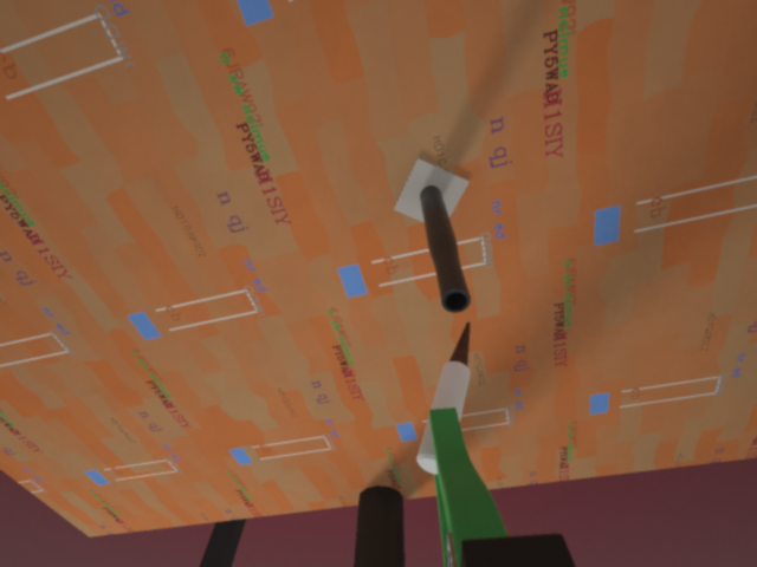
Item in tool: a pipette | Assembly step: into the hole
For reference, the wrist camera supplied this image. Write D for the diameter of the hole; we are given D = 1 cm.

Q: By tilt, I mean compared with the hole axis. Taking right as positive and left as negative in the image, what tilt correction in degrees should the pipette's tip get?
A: -19°

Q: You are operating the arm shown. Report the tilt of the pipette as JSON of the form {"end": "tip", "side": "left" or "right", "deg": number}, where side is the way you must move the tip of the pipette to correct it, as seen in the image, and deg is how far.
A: {"end": "tip", "side": "left", "deg": 19}

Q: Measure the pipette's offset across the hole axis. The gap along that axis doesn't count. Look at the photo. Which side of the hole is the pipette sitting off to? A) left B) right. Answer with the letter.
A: B

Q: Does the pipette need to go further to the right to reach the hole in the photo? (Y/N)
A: N

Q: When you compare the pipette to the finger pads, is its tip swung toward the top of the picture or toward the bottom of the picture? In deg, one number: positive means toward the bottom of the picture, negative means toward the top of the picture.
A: -10

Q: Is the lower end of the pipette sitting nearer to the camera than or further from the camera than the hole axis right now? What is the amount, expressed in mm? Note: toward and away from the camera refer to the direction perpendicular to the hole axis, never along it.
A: further, 11.8 mm

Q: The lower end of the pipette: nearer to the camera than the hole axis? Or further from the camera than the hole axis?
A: further
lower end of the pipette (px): [468, 323]
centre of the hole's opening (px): [456, 301]
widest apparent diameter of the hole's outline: 22 px
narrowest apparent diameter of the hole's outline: 18 px
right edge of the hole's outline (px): [467, 298]
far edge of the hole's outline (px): [458, 309]
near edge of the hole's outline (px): [454, 292]
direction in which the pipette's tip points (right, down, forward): [0.33, -0.60, 0.73]
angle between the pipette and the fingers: 23 deg
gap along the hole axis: 2.9 mm
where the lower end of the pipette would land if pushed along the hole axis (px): [467, 319]
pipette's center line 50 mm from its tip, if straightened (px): [491, 408]
